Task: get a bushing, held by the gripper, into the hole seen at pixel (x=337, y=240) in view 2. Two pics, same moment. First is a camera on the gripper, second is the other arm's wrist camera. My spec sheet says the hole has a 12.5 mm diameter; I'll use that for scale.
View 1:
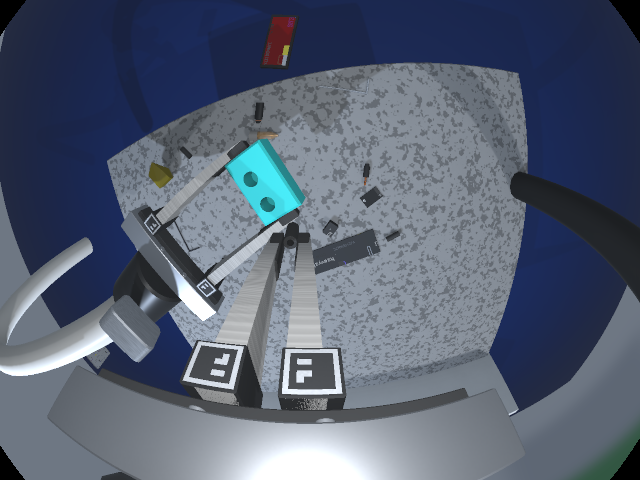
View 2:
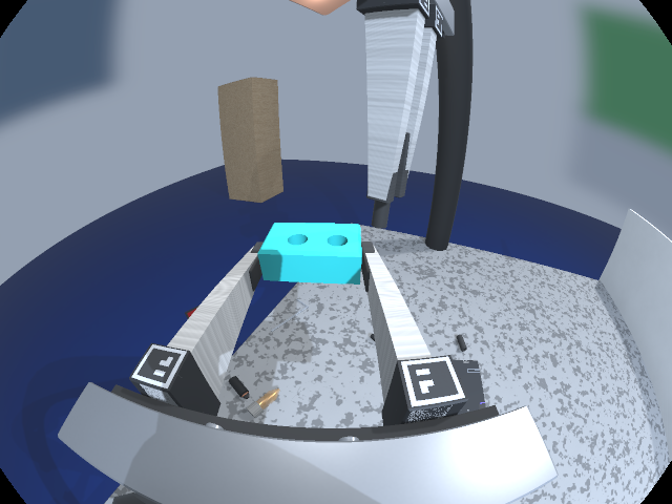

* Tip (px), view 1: [293, 227]
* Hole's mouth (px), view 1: [267, 204]
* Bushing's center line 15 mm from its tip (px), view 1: [291, 235]
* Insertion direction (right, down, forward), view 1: [0.11, -0.43, 0.89]
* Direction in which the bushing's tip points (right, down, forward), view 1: [-0.03, -0.44, 0.90]
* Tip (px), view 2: [378, 225]
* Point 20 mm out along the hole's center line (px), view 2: [337, 209]
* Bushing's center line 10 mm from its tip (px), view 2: [381, 210]
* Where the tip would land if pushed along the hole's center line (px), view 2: [378, 233]
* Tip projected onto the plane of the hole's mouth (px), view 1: [294, 225]

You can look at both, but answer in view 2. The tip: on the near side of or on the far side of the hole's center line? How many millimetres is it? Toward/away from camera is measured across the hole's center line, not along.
10.4 mm to the far side

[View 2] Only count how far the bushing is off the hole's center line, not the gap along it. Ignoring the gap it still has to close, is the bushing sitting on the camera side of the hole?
No

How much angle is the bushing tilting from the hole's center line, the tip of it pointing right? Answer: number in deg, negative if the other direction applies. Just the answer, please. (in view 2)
-3.6
